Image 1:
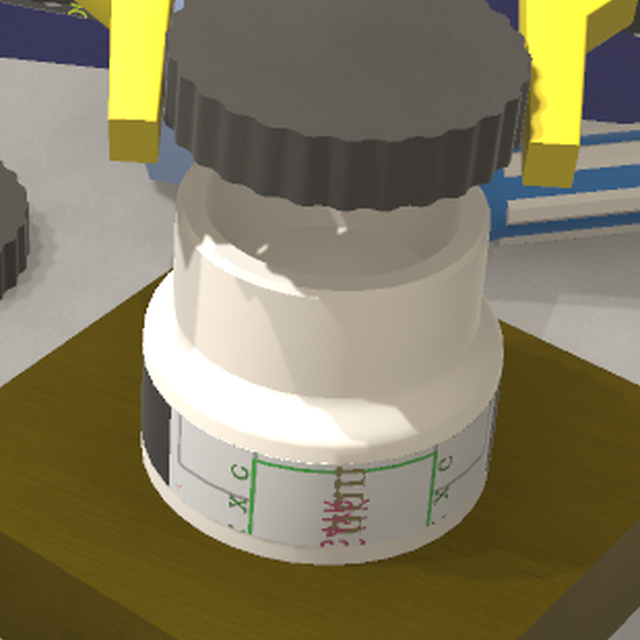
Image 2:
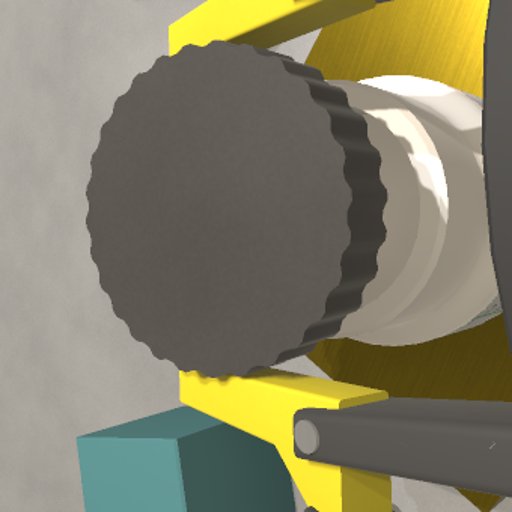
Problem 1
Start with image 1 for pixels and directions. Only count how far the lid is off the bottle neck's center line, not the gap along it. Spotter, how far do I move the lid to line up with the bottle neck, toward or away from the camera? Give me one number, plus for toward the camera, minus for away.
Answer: -4.1 mm

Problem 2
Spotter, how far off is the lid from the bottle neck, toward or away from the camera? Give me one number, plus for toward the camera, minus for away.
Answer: +4.1 mm

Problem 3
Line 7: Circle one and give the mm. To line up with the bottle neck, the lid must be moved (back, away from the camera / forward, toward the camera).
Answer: Back, away from the camera, 4.1 mm
